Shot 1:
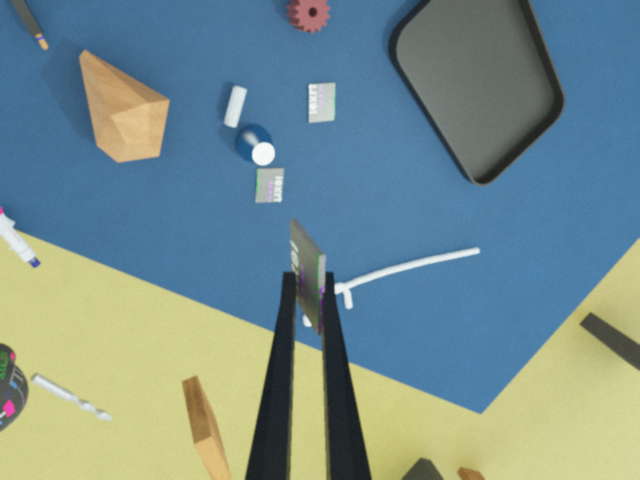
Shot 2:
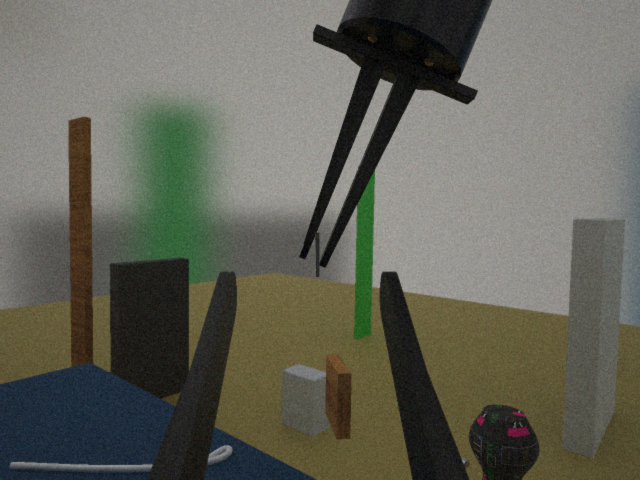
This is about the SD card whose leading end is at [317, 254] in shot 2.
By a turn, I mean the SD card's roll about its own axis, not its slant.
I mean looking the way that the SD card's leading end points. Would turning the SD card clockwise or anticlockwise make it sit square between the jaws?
Anticlockwise
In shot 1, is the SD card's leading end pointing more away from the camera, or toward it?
Toward
